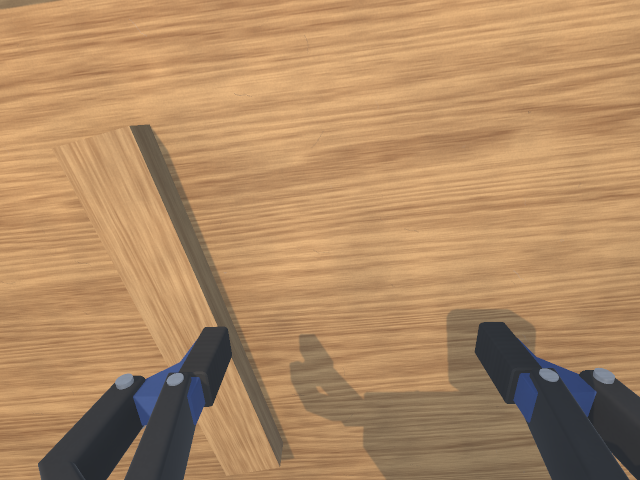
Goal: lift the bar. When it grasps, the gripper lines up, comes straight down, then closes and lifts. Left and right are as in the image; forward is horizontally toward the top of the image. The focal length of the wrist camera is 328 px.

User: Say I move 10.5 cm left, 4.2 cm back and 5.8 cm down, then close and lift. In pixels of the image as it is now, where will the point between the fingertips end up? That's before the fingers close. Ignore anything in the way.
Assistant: [164, 331]

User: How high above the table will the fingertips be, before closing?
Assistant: 0.6 cm

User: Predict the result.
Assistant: It's held firmly, and lifts cleanly.

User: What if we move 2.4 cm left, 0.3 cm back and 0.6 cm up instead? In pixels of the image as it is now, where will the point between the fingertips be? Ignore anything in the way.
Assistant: [285, 355]

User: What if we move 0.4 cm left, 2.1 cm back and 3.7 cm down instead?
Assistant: [336, 325]

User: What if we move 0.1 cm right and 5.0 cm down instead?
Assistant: [346, 276]

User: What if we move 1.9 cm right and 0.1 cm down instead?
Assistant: [401, 339]

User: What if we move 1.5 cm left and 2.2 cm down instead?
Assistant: [314, 306]

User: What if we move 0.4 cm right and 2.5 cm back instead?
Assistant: [358, 391]

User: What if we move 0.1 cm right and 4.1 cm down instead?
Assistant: [347, 285]

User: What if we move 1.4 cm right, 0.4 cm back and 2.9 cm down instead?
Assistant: [378, 305]
